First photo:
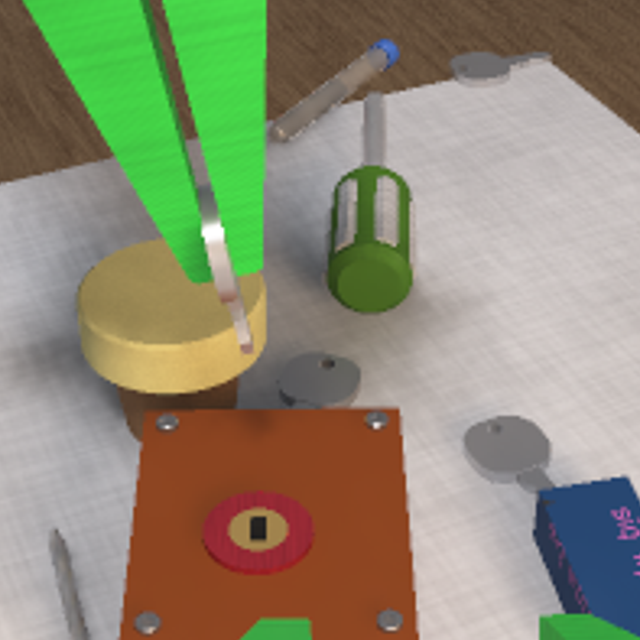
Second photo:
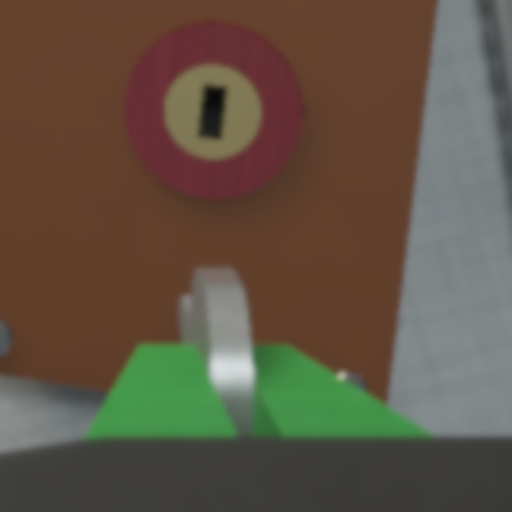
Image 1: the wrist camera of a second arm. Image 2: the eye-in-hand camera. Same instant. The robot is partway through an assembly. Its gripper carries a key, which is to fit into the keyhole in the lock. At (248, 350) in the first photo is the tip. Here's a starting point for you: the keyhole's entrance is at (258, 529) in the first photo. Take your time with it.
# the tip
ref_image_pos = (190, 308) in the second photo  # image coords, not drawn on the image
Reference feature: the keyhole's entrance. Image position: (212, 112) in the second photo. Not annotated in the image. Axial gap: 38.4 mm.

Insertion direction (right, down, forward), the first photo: [0.03, 0.84, 0.54]
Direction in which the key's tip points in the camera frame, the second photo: [0.00, 0.00, 1.00]

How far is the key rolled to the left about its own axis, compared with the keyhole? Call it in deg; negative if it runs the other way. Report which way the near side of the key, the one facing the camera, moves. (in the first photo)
-6
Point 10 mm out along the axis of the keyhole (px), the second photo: (208, 132)
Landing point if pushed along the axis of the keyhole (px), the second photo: (210, 199)
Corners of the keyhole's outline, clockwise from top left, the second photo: (203, 83), (227, 86), (221, 140), (197, 137)
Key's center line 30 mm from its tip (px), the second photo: (220, 393)
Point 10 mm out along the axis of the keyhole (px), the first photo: (256, 494)

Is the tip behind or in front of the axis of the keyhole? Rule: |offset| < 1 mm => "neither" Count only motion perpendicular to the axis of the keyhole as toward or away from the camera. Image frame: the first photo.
Behind

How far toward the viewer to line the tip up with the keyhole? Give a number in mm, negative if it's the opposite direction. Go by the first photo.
11.8
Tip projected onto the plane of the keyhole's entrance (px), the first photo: (254, 490)

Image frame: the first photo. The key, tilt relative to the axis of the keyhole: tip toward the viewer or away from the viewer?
Away

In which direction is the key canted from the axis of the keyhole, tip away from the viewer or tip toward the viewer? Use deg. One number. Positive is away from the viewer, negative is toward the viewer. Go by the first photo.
7

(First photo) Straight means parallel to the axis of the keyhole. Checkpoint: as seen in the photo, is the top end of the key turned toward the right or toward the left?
left

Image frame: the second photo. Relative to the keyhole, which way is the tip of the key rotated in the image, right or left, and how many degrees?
Left, 8 degrees
